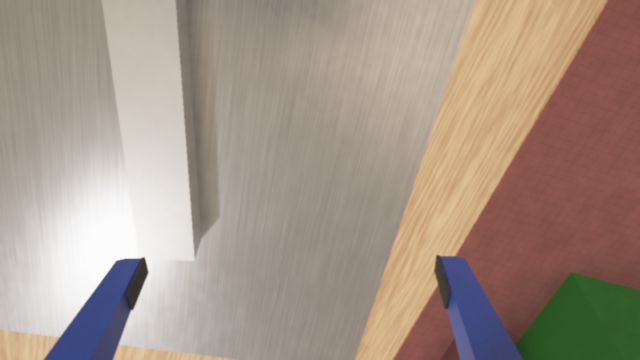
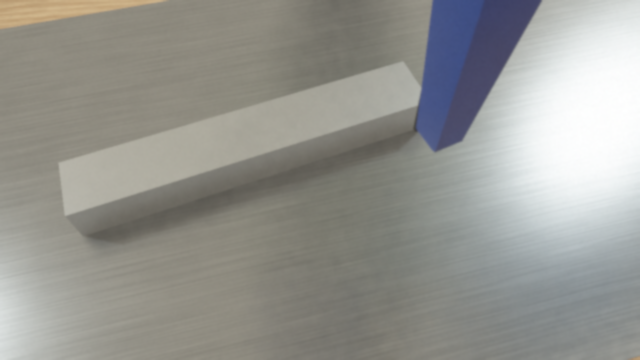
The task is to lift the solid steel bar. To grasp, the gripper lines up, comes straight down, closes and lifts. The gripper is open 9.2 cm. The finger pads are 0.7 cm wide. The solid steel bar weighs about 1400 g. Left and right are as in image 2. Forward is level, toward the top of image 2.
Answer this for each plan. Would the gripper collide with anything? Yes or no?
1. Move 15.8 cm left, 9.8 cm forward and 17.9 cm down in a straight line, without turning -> Yes
